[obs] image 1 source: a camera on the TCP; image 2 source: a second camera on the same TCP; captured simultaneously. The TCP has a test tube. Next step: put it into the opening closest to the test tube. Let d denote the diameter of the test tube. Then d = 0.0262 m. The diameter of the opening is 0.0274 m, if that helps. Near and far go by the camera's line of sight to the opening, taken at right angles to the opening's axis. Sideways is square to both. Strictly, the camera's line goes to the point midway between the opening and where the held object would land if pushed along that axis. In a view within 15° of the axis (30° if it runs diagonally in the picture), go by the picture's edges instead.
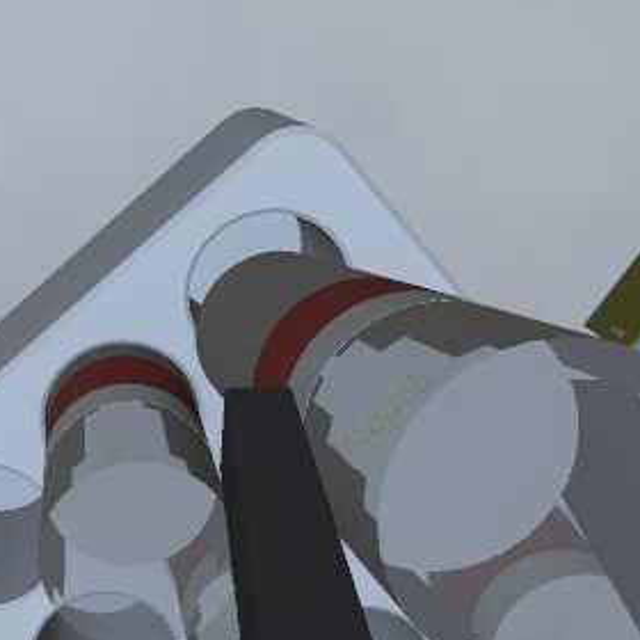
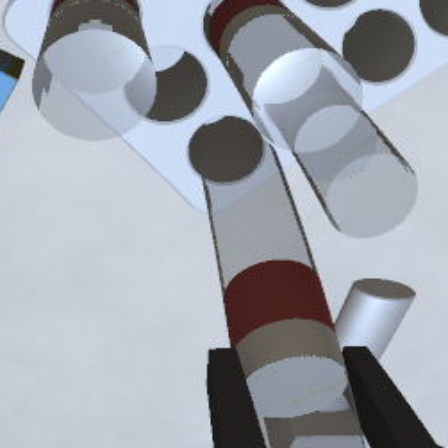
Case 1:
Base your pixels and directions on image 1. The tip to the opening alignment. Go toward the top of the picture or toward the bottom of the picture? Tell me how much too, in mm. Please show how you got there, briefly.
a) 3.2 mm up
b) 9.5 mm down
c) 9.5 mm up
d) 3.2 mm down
Tip at (276, 333), opening at (270, 294)
Gap along the axis ≈ 15.9 mm
Pushed straight in, it lands at (263, 313)
Its miss has a component of 18.7 px toward the bottom of the picture
Scale that way ≈ 5.81 px/mm
Offset = 18.7 / 5.81 = 3.2 mm
Answer: a
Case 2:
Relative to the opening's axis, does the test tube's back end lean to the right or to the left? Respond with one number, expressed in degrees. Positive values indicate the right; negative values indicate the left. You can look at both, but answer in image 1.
2
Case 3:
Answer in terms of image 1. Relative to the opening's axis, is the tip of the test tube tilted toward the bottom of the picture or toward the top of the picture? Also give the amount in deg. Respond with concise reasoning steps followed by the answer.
Tip at (276, 333)
50 mm back along its center line: (349, 380)
If it were straight, that would be at (335, 421)
The difference has a component of 40.5 px toward the top of the picture
At about 7.89 px/mm, that's 40.5 / 7.89 = 5.1 mm
Its back end leans asin(5.1 / 50) = 6° that way, so its tip points toward the bottom of the picture
Answer: 6° down
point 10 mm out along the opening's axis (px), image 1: (278, 306)
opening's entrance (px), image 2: (226, 151)
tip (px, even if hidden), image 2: (239, 165)
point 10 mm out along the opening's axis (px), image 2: (231, 164)
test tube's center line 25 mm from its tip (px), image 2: (252, 213)
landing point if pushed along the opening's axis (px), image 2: (230, 143)
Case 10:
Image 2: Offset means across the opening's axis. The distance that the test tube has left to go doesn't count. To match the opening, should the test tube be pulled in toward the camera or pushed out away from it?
Pushed out
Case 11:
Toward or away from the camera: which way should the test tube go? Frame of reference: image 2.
Away from the camera
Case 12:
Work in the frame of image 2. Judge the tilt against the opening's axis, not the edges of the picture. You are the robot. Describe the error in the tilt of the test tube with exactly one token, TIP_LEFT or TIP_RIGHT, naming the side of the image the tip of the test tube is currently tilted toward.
TIP_RIGHT
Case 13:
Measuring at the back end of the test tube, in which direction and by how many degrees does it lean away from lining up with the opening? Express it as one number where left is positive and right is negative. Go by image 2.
+4°
